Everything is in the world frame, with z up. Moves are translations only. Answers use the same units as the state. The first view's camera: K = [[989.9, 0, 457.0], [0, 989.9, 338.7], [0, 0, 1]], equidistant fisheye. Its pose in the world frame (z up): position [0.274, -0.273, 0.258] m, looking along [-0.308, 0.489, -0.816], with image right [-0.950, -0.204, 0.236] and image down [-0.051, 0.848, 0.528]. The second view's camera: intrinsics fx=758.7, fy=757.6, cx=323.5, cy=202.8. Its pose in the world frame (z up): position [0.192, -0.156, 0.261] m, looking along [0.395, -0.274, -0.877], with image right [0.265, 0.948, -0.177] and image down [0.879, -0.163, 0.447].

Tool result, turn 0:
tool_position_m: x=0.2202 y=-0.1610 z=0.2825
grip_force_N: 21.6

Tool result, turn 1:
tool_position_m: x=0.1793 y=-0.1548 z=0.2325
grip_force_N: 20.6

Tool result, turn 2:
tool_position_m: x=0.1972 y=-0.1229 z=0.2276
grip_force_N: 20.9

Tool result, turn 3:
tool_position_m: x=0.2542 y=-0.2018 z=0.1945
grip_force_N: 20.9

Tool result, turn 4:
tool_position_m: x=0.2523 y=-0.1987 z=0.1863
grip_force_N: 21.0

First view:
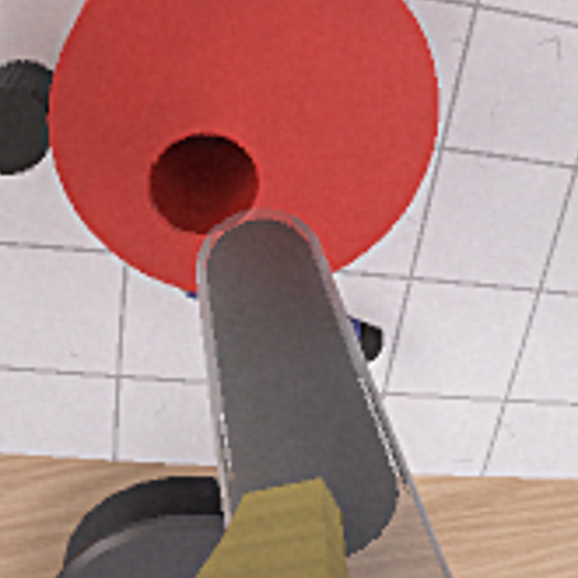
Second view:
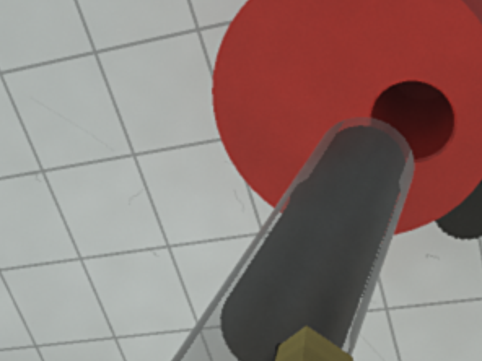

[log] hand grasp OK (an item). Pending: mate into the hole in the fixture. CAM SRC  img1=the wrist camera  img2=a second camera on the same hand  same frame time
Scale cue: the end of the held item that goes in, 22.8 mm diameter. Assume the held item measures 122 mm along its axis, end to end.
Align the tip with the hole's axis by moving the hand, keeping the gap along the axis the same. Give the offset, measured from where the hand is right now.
x=0.0088 y=0.0053 z=0.0000
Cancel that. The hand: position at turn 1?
x=0.1793 y=-0.1548 z=0.2325
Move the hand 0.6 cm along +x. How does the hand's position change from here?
x=0.0060 y=0.0000 z=0.0000
